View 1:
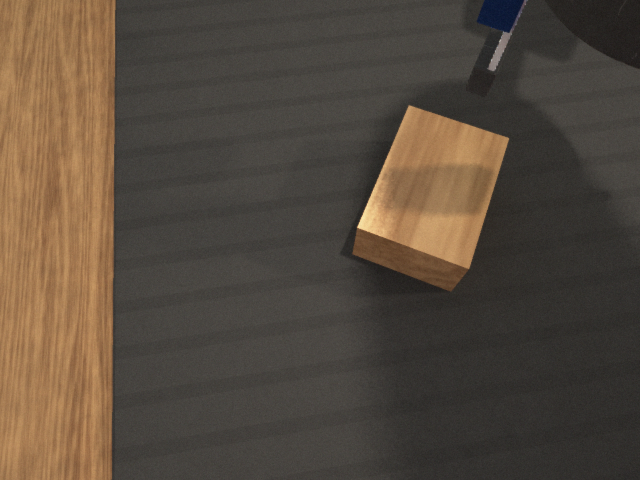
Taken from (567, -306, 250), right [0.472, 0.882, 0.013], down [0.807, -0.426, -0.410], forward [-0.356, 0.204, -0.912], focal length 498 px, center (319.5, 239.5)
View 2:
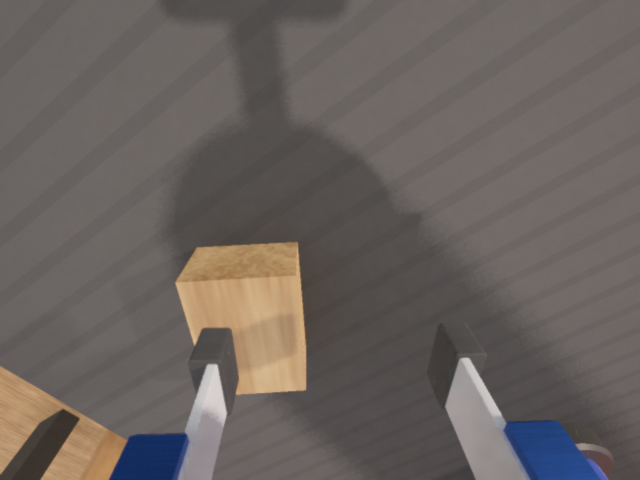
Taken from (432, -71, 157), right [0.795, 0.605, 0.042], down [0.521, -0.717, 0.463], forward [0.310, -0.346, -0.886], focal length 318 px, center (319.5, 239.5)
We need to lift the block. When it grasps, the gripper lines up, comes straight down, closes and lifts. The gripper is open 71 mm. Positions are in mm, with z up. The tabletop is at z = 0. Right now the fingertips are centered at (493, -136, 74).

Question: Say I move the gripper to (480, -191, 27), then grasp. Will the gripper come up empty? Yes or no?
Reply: No

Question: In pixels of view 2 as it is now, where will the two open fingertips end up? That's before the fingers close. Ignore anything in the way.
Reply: (179, 337) and (312, 334)

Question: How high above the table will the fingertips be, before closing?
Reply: 27 mm
